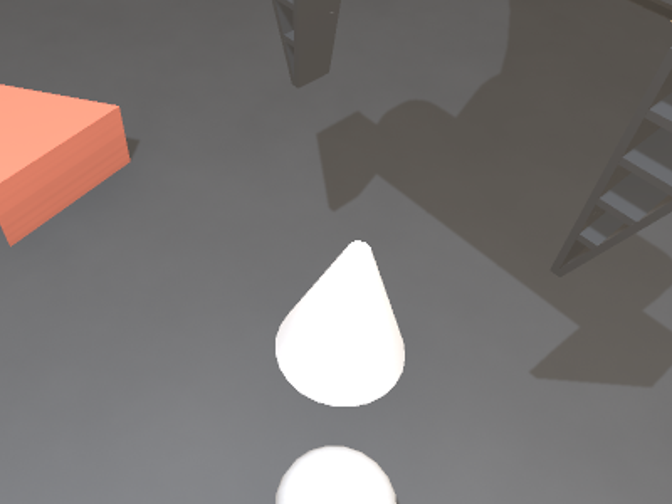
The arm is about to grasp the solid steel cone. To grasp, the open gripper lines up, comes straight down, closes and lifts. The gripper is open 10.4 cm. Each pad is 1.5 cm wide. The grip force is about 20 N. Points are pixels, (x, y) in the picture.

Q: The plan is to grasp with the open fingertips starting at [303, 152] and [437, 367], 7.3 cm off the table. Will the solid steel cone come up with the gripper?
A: No.
